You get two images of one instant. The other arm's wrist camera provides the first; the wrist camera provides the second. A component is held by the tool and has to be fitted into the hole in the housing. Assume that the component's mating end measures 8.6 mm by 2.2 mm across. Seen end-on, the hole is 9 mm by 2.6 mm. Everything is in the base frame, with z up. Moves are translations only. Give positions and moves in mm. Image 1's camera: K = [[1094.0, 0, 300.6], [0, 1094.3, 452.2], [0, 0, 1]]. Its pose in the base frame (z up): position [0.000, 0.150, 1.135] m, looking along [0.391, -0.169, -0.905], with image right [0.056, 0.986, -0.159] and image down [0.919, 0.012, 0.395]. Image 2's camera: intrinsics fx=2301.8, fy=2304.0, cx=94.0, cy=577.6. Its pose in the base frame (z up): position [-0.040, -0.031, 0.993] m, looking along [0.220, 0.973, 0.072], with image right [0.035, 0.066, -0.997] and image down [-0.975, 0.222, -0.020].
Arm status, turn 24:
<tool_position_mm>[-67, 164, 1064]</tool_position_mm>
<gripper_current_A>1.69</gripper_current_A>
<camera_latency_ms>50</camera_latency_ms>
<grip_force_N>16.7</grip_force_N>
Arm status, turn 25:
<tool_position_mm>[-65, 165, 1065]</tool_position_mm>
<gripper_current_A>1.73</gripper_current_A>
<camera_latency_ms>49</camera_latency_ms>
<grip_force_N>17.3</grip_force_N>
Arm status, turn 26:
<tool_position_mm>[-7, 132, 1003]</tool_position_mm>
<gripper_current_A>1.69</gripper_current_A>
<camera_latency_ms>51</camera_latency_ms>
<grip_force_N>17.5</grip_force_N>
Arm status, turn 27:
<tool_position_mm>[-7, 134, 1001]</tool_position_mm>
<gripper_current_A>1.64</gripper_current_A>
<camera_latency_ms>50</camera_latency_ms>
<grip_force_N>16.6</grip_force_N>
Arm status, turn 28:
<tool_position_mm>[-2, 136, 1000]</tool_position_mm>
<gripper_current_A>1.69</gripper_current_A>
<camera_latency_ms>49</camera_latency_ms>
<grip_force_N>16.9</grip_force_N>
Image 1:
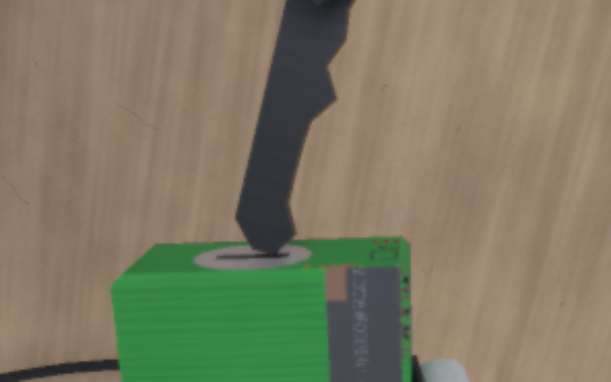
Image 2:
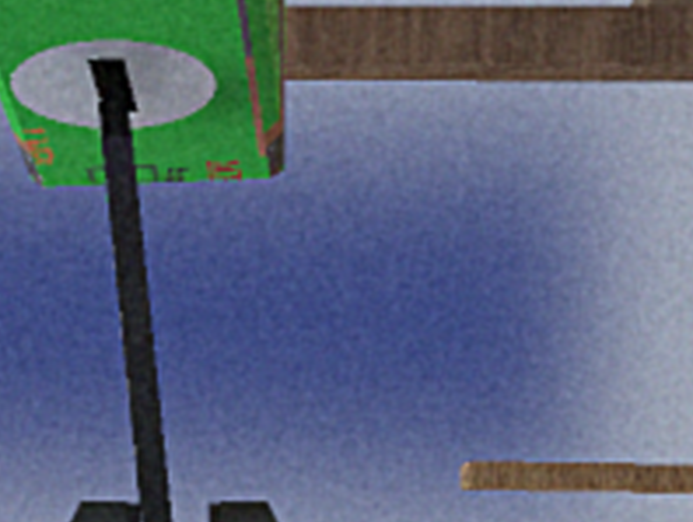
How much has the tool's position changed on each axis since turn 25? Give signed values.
[63, -29, -65]
